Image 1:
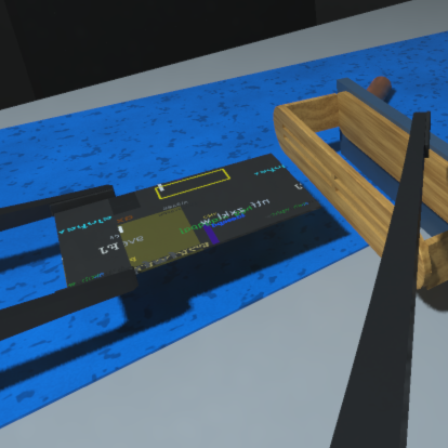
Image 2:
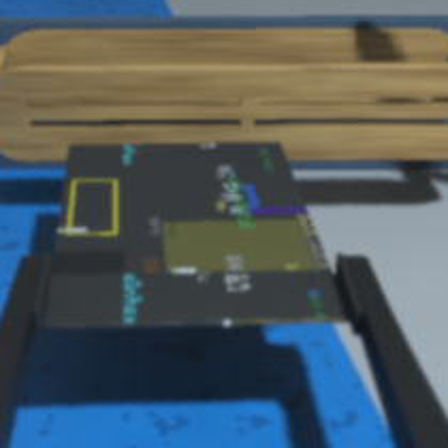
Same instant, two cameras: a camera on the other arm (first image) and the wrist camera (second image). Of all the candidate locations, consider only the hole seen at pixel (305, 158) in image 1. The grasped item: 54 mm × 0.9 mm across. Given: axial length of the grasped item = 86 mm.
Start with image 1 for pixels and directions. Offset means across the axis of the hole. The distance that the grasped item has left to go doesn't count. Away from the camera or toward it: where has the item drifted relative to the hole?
Toward it
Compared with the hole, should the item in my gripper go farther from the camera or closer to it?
It should go farther from the camera.
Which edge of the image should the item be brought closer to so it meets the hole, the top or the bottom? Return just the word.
top
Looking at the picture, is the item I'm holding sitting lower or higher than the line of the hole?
lower
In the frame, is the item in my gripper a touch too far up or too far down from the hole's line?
down
